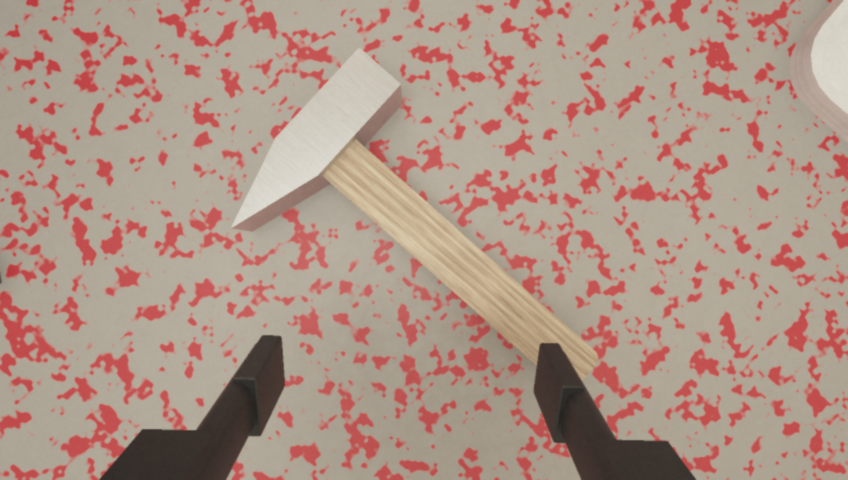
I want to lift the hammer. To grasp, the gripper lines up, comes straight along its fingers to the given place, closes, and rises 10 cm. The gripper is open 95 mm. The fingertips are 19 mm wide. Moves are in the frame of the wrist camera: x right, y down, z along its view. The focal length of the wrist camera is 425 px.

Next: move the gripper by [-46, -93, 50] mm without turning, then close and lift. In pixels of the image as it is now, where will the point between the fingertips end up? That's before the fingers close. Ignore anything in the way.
[320, 146]

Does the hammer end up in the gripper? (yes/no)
no
